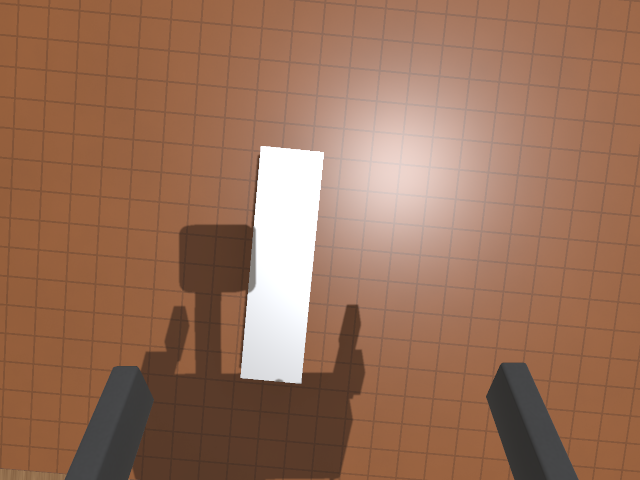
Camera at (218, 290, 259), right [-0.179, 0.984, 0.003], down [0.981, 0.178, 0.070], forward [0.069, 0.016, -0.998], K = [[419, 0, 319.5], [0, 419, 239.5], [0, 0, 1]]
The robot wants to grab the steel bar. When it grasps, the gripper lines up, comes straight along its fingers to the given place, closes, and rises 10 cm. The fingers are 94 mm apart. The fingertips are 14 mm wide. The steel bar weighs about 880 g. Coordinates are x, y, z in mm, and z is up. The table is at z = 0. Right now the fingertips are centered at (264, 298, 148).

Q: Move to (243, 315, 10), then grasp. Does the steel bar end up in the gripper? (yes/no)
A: no
